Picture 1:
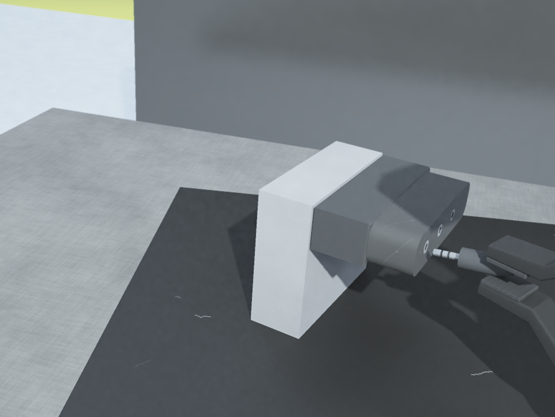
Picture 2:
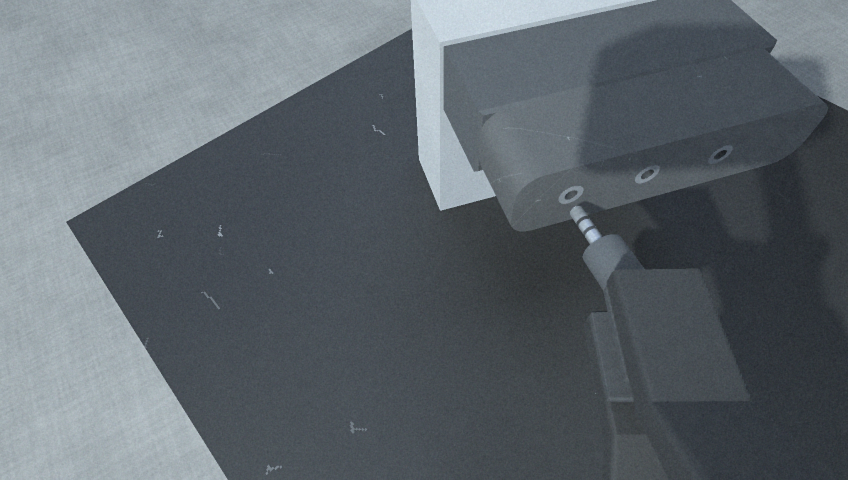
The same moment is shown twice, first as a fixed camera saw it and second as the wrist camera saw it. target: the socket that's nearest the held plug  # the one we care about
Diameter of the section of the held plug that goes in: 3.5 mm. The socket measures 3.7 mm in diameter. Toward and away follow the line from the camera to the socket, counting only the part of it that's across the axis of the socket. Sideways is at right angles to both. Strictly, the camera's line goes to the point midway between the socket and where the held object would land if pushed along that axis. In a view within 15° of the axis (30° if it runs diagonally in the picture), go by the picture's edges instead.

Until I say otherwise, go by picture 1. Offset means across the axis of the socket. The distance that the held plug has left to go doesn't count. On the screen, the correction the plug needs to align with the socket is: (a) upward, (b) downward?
(a) upward
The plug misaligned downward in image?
Yes
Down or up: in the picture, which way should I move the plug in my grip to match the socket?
up
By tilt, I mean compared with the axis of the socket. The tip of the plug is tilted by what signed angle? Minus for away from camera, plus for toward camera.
-3.0°
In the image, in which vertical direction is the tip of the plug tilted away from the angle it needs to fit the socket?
Down
